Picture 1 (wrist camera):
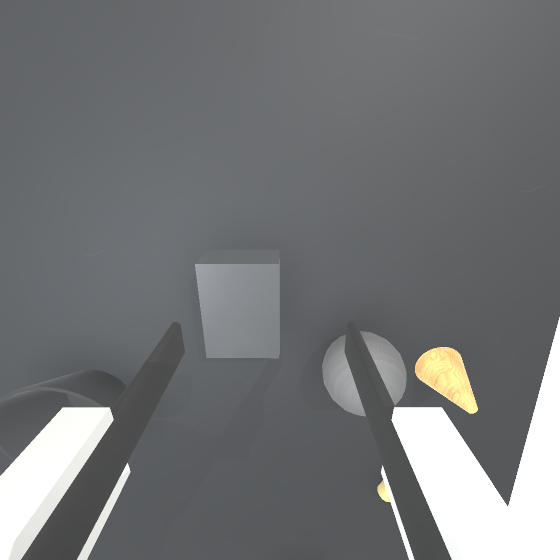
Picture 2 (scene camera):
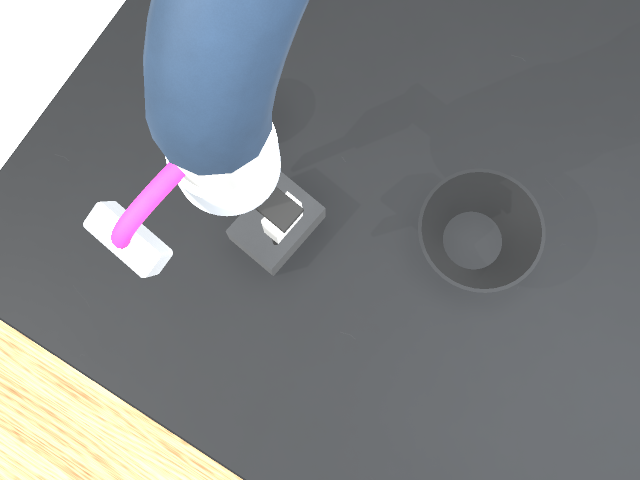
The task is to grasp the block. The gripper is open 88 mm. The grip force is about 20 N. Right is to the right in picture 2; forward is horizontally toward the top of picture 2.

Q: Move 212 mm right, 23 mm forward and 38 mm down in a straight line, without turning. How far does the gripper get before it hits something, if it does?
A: All the way
